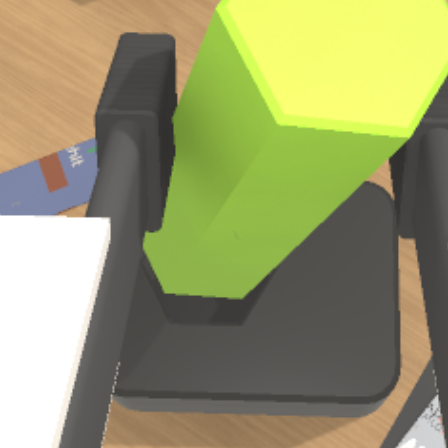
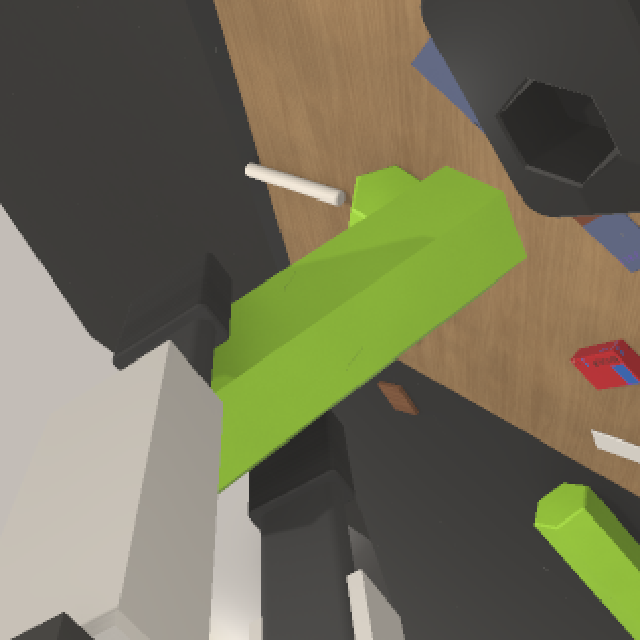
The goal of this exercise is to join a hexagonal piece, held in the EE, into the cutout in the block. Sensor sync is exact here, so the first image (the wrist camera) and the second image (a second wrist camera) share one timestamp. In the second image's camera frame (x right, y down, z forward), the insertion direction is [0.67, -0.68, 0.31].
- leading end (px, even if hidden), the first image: [206, 230]
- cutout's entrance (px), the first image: [209, 263]
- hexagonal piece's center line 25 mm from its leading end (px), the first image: [222, 206]
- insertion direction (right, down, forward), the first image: [0.00, 0.43, 0.90]
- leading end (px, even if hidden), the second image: [471, 226]
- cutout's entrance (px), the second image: [555, 135]
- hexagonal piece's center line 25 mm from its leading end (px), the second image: [415, 265]
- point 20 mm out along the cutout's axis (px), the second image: [520, 173]
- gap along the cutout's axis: 48.9 mm
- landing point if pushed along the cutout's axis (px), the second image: [559, 128]
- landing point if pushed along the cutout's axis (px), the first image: [215, 272]
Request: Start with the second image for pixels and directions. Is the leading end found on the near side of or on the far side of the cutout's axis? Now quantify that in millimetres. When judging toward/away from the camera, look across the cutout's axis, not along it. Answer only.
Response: 3.5 mm to the near side
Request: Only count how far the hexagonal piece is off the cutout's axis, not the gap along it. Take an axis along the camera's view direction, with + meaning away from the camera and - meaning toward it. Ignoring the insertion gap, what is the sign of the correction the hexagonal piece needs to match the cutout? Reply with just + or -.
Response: +
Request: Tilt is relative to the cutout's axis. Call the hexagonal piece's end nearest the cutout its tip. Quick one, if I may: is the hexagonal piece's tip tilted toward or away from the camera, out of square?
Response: Away
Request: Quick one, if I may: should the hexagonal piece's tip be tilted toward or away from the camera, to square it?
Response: Toward
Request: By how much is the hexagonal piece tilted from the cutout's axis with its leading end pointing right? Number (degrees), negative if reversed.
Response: +10
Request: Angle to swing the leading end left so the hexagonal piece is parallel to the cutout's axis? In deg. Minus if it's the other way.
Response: +10
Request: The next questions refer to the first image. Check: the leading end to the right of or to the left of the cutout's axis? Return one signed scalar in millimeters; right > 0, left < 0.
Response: +2.0
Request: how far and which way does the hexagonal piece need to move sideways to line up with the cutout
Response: 2.0 mm left
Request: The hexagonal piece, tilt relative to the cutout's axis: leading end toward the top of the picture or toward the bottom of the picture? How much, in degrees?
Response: 1° up
